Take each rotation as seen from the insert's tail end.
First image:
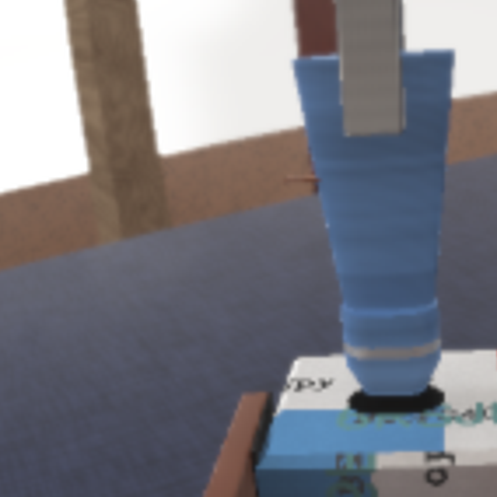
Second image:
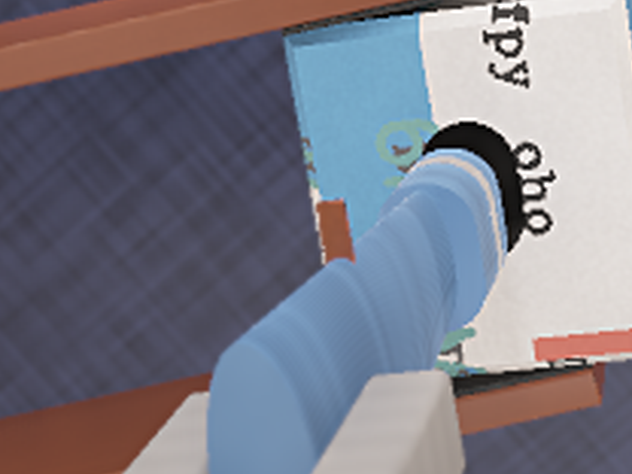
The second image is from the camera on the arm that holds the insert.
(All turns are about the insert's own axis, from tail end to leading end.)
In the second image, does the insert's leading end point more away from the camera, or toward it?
away
